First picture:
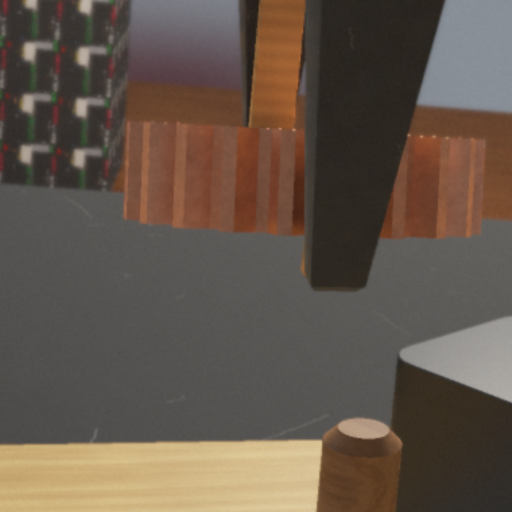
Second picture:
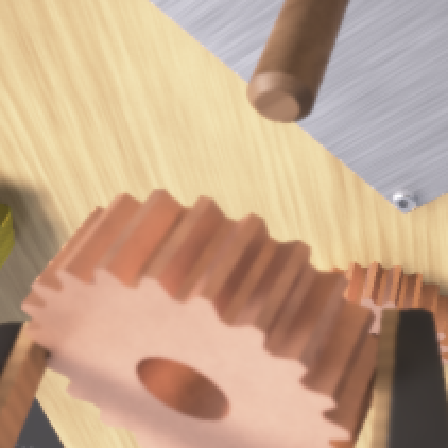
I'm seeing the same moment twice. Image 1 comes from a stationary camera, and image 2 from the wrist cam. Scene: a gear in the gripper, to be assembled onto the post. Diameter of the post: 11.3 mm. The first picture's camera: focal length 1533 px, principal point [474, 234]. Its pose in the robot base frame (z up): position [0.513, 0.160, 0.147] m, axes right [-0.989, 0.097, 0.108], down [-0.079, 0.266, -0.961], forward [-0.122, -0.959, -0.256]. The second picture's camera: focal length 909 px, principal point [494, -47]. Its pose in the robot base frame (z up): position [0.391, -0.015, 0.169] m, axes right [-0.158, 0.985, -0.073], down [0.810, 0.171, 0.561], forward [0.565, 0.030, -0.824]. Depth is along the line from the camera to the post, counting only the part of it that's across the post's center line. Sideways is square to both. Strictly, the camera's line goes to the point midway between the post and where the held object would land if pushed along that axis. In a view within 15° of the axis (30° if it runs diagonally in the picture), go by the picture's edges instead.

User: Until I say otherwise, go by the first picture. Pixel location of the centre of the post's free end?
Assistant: [363, 428]

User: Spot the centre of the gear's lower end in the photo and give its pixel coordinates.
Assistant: [303, 224]

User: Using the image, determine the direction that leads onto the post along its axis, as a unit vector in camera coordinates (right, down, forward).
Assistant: [-0.11, 0.96, 0.26]

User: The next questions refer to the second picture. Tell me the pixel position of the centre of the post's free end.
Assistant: [277, 106]

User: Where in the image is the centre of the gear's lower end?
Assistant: [231, 307]

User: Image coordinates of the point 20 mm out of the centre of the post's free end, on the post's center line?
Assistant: [239, 203]

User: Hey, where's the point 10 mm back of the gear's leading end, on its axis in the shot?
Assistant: [193, 371]

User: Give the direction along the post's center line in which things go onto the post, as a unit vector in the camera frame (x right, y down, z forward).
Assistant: [0.07, -0.56, 0.82]

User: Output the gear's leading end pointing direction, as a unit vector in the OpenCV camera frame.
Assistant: [0.27, -0.54, 0.79]

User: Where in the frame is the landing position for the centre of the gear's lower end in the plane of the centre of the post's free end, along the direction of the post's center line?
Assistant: [285, 153]

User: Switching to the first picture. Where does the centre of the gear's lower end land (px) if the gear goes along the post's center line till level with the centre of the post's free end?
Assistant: [286, 428]

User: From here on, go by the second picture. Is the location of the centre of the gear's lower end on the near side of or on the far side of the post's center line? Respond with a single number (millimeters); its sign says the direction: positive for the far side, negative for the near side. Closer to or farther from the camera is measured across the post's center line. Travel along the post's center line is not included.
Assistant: +10.1

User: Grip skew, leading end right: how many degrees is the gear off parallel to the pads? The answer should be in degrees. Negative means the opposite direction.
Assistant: +17

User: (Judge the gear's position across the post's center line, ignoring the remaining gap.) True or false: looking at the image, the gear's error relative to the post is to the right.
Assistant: True

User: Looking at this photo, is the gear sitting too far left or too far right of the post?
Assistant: It's sitting too far right.

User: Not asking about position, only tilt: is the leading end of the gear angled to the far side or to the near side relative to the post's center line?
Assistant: near side

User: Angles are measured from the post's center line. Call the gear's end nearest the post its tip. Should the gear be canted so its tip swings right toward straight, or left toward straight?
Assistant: Left

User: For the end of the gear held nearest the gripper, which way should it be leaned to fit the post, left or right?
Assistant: right

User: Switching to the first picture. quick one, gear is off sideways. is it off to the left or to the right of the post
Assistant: to the left

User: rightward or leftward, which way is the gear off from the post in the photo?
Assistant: leftward
